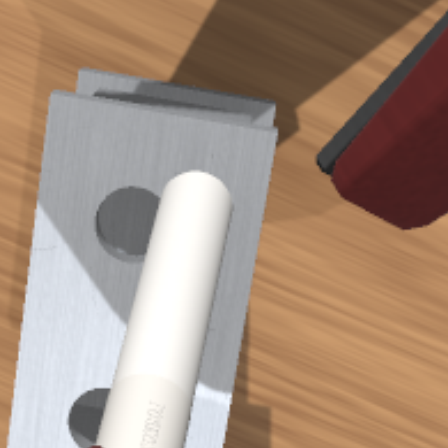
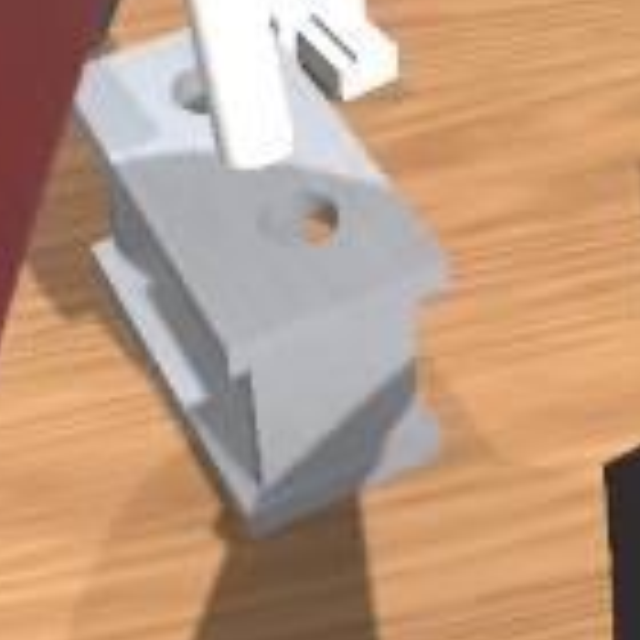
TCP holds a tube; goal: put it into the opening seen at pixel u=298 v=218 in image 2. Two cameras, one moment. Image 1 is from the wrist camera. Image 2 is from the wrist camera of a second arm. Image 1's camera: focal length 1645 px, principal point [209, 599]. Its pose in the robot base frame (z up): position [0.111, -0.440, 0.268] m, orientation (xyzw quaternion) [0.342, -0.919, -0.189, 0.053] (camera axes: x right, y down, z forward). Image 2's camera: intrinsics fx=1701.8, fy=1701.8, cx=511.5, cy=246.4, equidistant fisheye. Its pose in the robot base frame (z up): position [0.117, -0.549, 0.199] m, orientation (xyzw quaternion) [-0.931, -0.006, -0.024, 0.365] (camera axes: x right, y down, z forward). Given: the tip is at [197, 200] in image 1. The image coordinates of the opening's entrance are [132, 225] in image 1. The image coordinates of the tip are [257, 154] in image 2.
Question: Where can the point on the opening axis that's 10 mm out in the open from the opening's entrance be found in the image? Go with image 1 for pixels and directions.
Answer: [127, 238]
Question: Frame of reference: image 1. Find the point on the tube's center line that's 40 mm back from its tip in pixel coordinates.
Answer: [149, 408]
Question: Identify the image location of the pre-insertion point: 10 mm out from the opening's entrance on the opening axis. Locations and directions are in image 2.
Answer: [295, 162]
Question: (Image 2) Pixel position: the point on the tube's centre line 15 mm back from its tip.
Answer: [230, 30]
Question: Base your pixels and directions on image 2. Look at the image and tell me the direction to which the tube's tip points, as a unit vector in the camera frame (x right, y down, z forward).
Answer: [0.14, 0.89, 0.43]
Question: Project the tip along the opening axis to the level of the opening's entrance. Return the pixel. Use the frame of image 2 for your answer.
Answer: [267, 286]
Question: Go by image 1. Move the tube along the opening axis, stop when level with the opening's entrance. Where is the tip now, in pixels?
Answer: [204, 173]
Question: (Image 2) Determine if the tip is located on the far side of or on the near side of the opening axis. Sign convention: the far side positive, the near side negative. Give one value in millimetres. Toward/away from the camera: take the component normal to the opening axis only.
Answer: -11
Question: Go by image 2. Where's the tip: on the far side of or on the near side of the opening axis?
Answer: near side
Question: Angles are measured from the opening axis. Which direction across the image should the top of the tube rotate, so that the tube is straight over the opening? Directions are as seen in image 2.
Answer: Right
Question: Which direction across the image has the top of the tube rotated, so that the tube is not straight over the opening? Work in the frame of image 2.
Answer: Left
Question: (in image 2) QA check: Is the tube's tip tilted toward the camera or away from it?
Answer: The tip is tilted 23° toward the camera.
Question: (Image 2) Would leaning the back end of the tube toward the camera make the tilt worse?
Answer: No
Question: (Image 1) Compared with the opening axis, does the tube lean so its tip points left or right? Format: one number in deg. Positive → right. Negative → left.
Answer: +5
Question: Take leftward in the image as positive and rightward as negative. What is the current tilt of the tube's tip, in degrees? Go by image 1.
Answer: -5°
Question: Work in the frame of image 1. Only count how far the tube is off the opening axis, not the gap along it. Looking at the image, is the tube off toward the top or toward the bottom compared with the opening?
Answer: It's off toward the top of the image.
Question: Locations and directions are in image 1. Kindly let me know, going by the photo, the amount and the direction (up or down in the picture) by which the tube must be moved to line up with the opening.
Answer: Down, 7 mm
